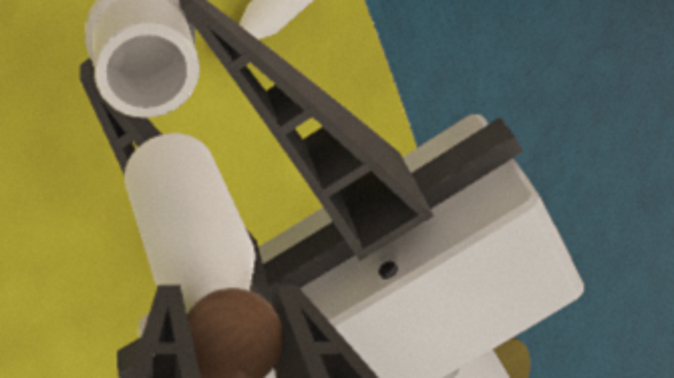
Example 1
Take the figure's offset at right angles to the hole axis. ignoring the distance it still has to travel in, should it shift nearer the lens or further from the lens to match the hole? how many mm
nearer the lens, 3.3 mm
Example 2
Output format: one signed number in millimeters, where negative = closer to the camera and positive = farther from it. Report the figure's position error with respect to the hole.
3.3
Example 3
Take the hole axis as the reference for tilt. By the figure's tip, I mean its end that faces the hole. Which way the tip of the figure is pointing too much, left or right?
It points too much to the left.
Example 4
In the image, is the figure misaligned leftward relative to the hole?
No
